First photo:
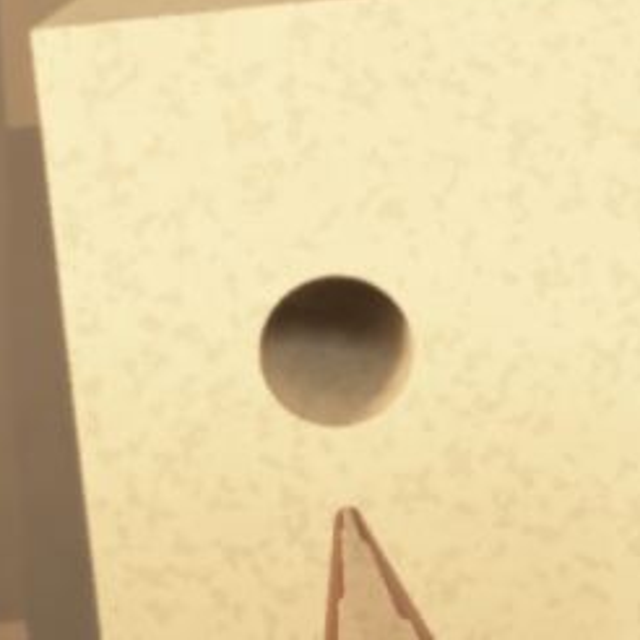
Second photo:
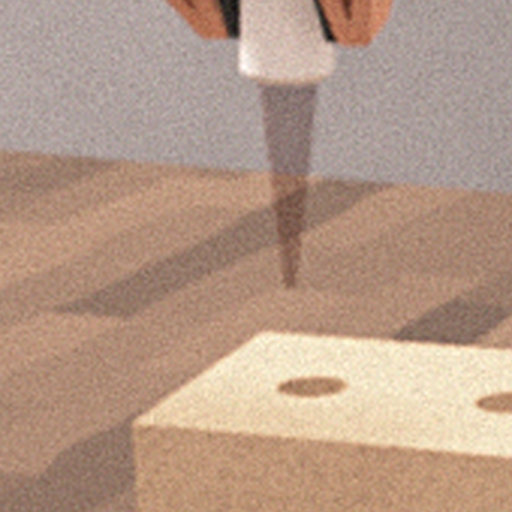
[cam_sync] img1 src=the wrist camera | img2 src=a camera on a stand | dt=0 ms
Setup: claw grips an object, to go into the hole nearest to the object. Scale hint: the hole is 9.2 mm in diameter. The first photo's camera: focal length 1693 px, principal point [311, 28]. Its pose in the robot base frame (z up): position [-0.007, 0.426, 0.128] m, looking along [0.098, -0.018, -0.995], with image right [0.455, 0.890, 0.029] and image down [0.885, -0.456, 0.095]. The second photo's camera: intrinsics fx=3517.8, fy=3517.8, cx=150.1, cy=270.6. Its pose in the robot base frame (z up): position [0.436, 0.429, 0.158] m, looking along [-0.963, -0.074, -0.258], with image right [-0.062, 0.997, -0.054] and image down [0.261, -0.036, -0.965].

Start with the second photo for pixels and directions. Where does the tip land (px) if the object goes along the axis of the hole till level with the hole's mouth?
[295, 396]
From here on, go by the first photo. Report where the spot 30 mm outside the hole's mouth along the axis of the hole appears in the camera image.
[368, 560]
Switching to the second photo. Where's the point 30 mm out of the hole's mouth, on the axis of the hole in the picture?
[302, 150]
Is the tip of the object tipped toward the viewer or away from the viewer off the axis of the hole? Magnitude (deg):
0.5° away
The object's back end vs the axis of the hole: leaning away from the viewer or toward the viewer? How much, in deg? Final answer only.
0.5° toward
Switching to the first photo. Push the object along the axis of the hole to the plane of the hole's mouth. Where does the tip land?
[336, 428]
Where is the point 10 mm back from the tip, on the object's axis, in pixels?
[366, 603]
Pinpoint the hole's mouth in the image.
[336, 351]
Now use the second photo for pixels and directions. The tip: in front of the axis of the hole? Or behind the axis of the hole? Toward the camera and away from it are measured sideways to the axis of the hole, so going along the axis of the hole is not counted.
In front
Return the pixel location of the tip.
[290, 287]
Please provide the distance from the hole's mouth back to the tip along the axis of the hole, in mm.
13.9
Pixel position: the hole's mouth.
[313, 386]
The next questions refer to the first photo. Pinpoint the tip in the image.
[347, 519]
